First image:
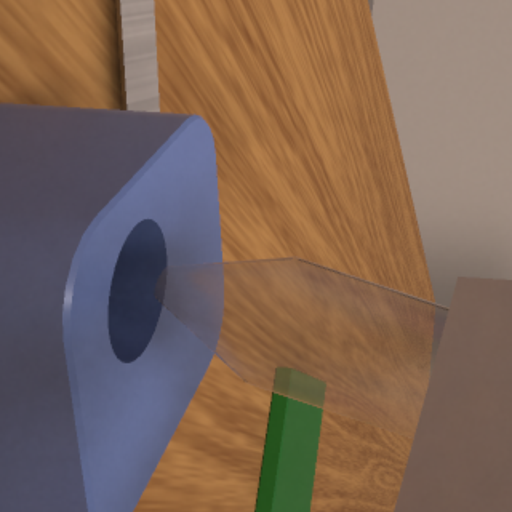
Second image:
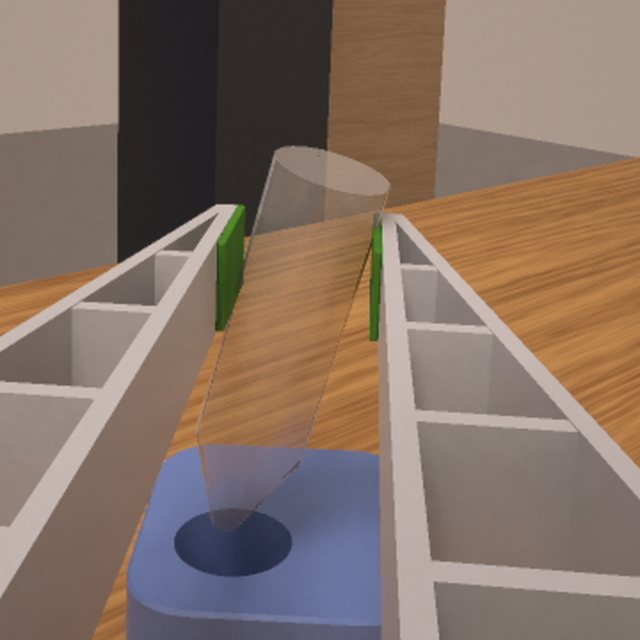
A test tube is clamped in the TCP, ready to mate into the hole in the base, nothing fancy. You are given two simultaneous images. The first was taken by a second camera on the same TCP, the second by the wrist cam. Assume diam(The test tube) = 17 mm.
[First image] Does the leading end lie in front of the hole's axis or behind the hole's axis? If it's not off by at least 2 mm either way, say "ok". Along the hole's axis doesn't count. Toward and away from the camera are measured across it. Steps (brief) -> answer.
The first image: leading end at (162, 281), hole at (139, 289)
The second image: leading end at (224, 522), hole at (233, 540)
Let g be the gap along the axis, d the offset away from the first image's camera, and s the offset downward in the first image
s ≈ -1.2 mm
In the first image it looks 2.6 mm out along the axis: 0.93 g + 0.36 d = 2.6
In the second image it looks -1.4 mm across the axis (right is positive): 0.62 d + 0.78 s = -1.4
Solving: g = 3.1 mm, d = -0.7 mm
Answer: ok
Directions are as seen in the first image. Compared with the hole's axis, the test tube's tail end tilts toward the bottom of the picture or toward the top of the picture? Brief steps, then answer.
Leading end at (162, 281)
30 mm back along its center line: (378, 354)
If it were straight, that would be at (390, 294)
The difference has a component of 60.7 px toward the bottom of the picture
At about 7.83 px/mm, that's 60.7 / 7.83 = 7.8 mm
Its tail end leans asin(7.8 / 30) = 15° that way, so its leading end points toward the top of the picture
Answer: Down
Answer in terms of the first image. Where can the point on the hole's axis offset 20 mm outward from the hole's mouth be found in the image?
(292, 298)
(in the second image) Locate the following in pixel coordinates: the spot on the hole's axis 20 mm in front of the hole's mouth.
(236, 421)
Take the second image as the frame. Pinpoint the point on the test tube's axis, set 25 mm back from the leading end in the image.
(266, 385)
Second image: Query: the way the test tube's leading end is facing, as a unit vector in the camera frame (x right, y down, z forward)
[-0.27, 0.93, 0.27]
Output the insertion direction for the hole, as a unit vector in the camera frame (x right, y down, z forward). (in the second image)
[-0.03, 0.99, 0.16]
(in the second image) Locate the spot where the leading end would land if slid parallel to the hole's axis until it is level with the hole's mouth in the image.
(224, 540)
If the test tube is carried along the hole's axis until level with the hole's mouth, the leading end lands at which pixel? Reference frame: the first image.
(138, 280)
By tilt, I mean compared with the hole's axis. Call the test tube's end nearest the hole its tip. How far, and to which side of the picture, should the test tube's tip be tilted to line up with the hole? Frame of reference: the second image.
13° to the right
